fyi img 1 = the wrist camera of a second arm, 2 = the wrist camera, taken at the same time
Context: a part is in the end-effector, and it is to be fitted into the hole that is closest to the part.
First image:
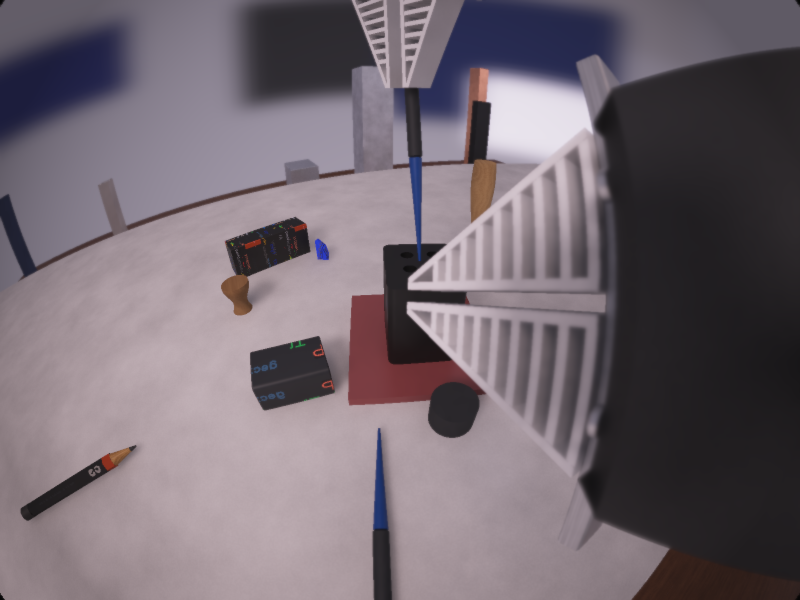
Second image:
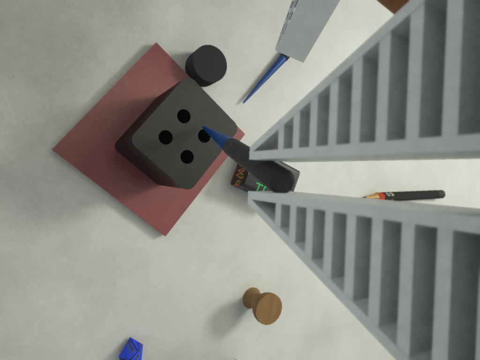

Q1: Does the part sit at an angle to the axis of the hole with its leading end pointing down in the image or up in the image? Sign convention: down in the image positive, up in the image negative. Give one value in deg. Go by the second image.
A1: -11
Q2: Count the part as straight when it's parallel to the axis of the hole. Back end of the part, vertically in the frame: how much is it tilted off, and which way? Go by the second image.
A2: 11°, down
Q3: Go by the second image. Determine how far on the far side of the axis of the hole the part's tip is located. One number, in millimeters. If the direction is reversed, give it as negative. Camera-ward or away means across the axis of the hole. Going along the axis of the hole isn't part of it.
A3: -1.6
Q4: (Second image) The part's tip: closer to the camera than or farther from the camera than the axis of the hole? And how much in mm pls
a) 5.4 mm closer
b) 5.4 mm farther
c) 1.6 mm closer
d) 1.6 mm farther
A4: c
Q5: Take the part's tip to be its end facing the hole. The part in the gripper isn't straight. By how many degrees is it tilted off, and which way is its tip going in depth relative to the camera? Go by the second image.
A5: 13°, tip away from the camera
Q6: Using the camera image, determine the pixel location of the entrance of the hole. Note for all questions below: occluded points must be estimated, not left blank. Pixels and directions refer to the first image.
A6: (410, 268)
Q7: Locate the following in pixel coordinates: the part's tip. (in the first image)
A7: (419, 260)
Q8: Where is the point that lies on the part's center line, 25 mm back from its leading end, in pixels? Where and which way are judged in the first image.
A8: (417, 212)
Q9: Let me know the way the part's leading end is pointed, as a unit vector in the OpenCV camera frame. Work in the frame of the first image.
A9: [0.05, 0.94, 0.34]
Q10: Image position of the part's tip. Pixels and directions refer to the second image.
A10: (203, 127)
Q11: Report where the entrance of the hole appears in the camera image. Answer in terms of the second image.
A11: (204, 135)
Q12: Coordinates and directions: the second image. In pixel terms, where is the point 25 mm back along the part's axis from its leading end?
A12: (214, 135)
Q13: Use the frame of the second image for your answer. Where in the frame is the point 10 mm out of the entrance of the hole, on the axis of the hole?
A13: (211, 134)
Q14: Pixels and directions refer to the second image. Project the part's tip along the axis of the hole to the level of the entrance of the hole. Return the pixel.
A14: (199, 128)
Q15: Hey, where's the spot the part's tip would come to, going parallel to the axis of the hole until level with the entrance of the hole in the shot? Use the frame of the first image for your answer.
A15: (419, 269)
